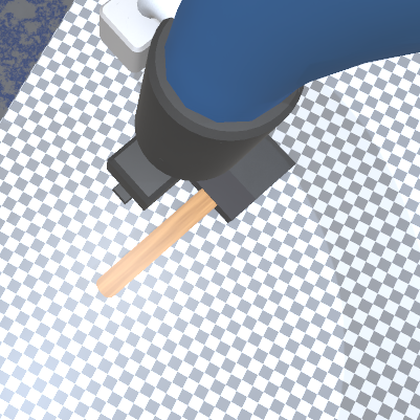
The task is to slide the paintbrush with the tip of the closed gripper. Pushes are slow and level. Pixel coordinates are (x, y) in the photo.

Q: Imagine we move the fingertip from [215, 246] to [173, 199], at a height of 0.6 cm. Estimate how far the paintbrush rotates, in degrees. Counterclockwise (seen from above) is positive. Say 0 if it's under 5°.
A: -22
